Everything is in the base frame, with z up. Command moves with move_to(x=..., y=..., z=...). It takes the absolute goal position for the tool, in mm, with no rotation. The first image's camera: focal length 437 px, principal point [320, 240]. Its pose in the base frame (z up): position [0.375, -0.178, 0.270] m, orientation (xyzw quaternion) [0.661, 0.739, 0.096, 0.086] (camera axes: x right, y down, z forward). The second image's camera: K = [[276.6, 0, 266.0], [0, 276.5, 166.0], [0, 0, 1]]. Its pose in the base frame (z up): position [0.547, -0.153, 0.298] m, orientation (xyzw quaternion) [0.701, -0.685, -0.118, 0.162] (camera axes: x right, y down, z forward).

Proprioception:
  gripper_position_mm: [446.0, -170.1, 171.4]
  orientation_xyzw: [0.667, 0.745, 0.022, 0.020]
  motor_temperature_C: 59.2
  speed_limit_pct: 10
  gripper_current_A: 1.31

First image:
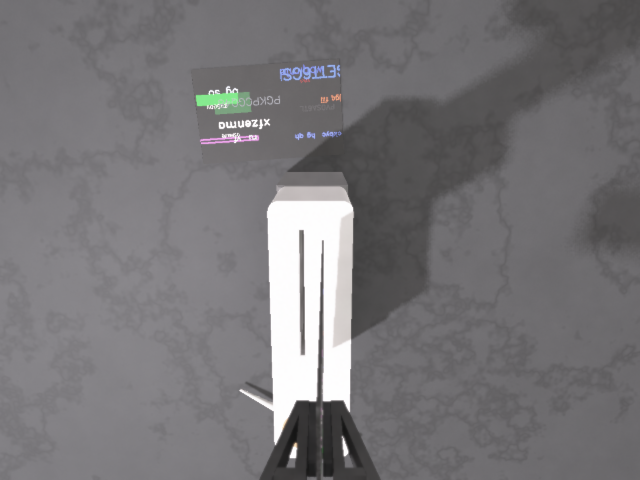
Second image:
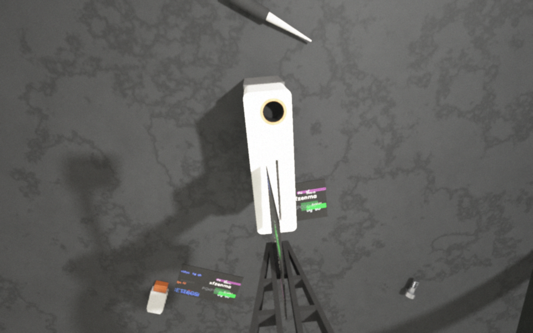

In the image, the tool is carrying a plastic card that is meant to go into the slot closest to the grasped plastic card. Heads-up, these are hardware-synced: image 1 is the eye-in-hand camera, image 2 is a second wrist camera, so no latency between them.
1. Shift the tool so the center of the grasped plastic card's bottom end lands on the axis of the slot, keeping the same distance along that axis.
move_to(x=446.9, y=-178.4, z=171.4)
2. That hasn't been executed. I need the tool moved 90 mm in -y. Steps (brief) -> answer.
Now at [446.0, -170.1, 171.4]
Move by [0.0, -90.0, 0.0]
x: 446.0 + 0.0 = 446.0
y: -170.1 - 90.0 = -260.1
z: 171.4 + 0.0 = 171.4
=> move_to(x=446.0, y=-260.1, z=171.4)
